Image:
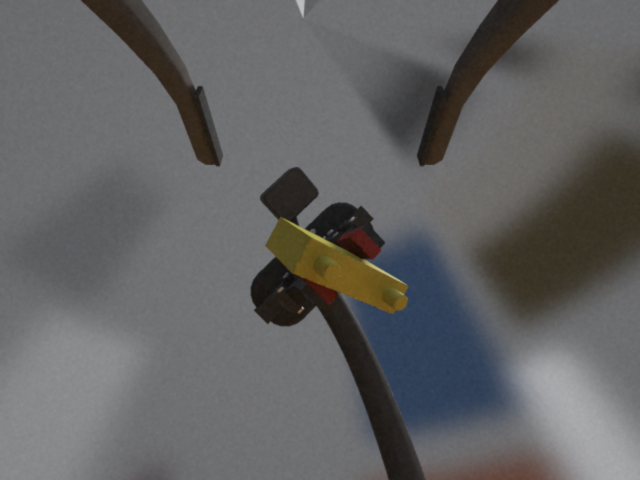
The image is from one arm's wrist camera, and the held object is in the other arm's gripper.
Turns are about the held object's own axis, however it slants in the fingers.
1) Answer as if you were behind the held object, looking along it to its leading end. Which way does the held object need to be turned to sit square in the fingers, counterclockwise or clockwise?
Counterclockwise

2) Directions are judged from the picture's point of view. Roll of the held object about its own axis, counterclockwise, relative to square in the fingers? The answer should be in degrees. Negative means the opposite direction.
20
